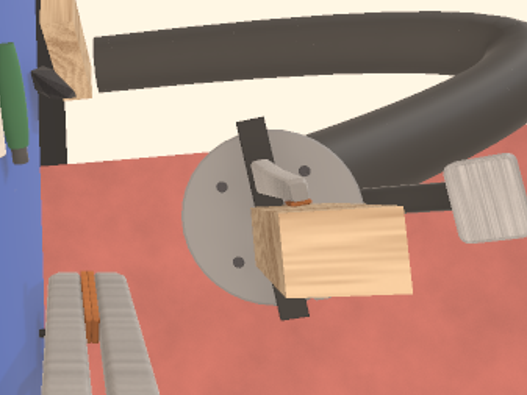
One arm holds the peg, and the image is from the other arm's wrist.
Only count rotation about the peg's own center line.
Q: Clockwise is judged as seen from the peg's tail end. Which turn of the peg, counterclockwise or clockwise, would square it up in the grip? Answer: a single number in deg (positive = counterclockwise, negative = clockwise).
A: -7.4
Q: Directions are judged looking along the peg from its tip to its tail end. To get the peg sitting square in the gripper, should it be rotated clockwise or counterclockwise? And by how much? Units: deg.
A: 7.4° counterclockwise
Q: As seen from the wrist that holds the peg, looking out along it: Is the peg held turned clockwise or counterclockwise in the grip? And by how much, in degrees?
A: 7.4° counterclockwise
